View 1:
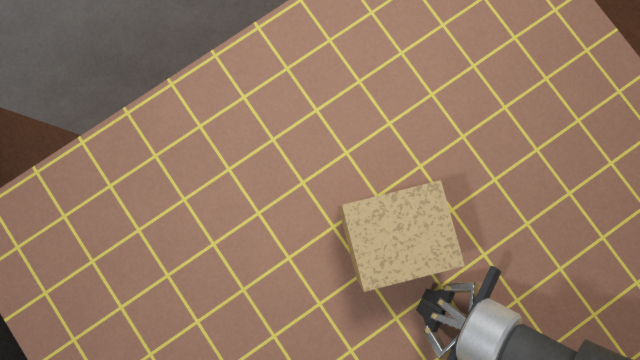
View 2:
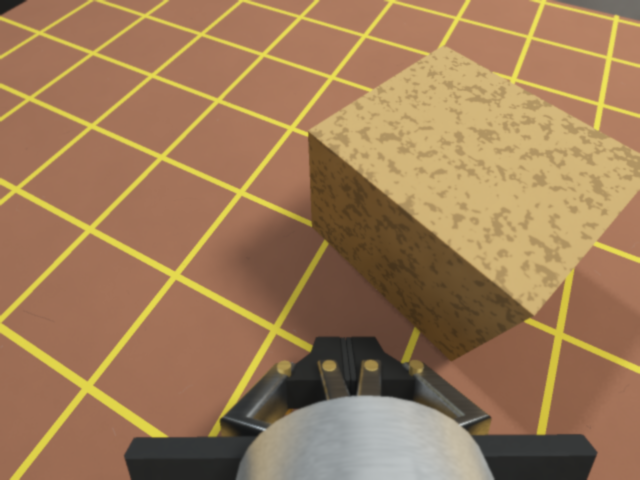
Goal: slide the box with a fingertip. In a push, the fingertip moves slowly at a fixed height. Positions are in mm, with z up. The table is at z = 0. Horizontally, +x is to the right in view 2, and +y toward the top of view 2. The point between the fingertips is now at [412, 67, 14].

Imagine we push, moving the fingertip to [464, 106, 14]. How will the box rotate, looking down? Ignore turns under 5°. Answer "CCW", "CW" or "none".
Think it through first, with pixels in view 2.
The push goes from [345, 349] to [457, 260].
In view 2, it goes mostly right.
The center of mass is at [447, 202]. Projected to the push's height, it's at [434, 225].
The push's line passes below the center of mass.
Pushing right, below the center of mass, turns it counterclockwise.
Answer: CCW
